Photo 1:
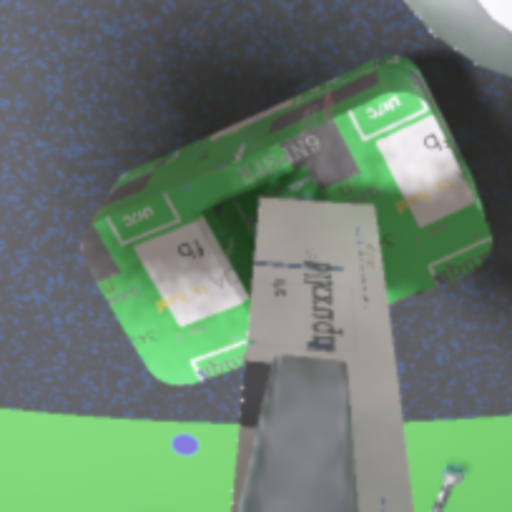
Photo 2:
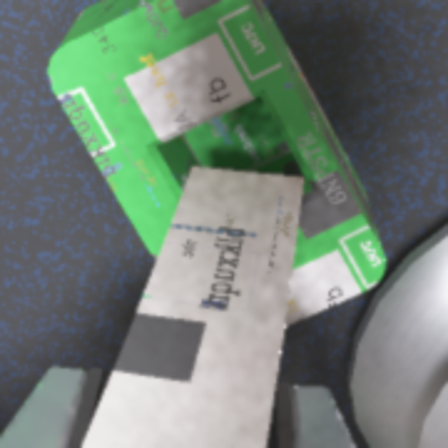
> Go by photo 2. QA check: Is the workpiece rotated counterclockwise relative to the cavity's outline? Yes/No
No
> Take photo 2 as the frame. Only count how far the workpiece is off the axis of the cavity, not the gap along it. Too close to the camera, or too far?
Too far.
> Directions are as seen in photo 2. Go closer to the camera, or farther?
Closer.
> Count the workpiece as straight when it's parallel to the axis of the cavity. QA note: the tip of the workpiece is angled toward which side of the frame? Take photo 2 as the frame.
Right
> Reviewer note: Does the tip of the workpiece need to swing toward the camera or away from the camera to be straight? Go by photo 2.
The tip needs to swing 3° away from the camera.
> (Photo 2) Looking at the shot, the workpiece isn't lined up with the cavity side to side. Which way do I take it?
Left
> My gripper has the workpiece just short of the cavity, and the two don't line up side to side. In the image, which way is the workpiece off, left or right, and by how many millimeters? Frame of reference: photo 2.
Right, 1.8 mm
